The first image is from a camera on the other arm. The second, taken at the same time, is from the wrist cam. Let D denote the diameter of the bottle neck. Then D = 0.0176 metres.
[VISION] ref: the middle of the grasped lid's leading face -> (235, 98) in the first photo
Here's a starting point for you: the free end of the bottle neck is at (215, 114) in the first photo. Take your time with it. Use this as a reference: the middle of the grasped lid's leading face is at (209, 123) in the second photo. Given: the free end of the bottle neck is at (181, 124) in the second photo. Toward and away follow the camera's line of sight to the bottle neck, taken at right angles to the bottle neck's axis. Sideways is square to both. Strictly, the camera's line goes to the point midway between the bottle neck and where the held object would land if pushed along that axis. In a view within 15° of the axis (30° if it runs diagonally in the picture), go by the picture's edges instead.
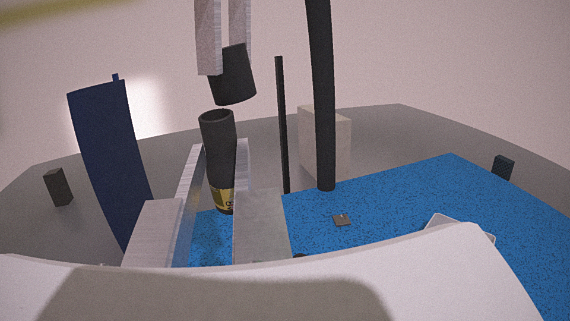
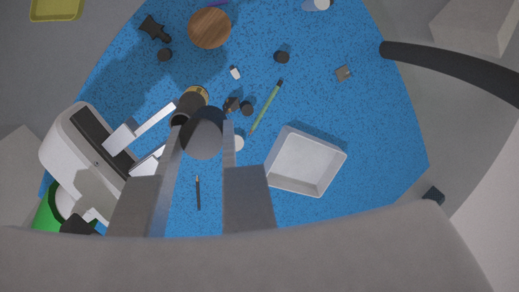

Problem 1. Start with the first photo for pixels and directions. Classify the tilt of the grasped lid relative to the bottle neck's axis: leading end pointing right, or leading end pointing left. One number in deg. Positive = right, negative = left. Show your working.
Leading end at (235, 98)
20 mm back along its center line: (226, 62)
If it were straight, that would be at (231, 62)
The difference has a component of 4.9 px left
At about 1.93 px/mm, that's 4.9 / 1.93 = 2.5 mm
Its tail end leans asin(2.5 / 20) = 7° that way, so its leading end points right
=> 7

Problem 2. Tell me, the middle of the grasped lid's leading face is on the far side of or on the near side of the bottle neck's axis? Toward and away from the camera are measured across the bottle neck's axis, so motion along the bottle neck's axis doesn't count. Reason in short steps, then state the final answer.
The first photo: leading end at (235, 98), bottle neck at (215, 114)
The second photo: leading end at (209, 123), bottle neck at (181, 124)
Let g be the gap along the axis, d the offset away from the first photo's camera, and s the offset to the right in the first photo
s ≈ 11.7 mm
In the first photo it looks 6.8 mm out along the axis: 0.94 g + 0.34 d - 0.02 s = 6.8
In the second photo it looks -9.5 mm out along the axis: 0.49 g - 0.84 d + 0.24 s = -9.5
Solving: g = 1.8 mm, d = 15.7 mm
=> far side

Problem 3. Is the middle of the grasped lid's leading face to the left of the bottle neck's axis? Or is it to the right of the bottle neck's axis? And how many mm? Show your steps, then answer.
Leading end at (235, 98), bottle neck at (215, 114)
Gap along the axis ≈ 1.8 mm
Pushed straight on, it lands at (236, 101)
Its miss has a component of 22.6 px right
Scale that way ≈ 1.94 px/mm
Offset = 22.6 / 1.94 = 11.6 mm
=> 11.6 mm right

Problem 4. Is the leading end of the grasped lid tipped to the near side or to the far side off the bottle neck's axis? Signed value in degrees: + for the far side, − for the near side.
-3
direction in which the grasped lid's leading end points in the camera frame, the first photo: [0.18, 0.84, 0.51]
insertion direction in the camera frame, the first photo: [0.05, 0.84, 0.54]
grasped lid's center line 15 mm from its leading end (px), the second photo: (205, 131)
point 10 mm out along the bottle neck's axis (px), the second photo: (177, 131)
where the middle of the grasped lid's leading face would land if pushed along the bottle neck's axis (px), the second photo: (210, 122)

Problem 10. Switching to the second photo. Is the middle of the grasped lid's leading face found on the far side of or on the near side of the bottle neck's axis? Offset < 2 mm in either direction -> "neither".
near side

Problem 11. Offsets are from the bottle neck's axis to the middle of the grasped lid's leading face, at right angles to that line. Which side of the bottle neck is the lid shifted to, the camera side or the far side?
The camera side, 10.0 mm.

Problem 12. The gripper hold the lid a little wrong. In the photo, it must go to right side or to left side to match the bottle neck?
Left side

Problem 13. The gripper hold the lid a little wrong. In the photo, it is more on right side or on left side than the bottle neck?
Right side
